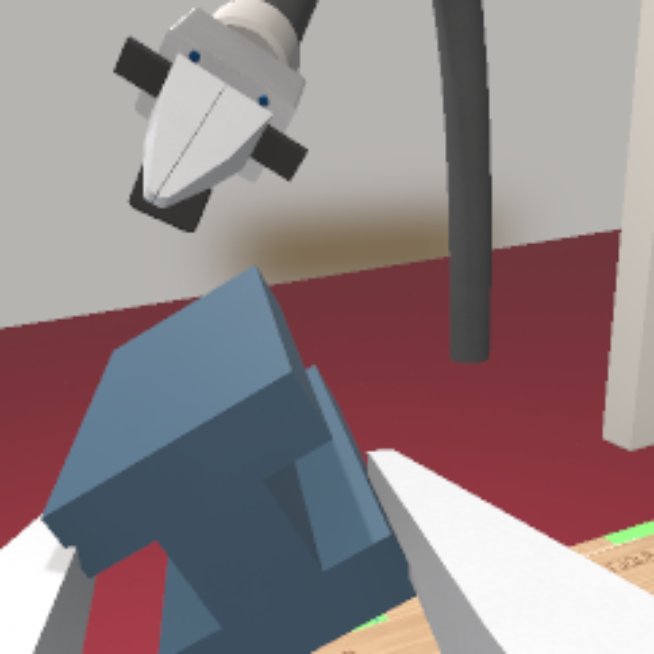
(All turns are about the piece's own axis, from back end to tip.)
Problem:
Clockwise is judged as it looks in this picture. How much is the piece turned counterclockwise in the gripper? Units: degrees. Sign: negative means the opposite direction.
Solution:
26

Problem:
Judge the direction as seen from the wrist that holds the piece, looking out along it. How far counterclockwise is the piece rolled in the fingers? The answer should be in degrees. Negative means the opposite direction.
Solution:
26

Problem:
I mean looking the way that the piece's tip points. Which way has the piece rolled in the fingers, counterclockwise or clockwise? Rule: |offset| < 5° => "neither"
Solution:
counterclockwise
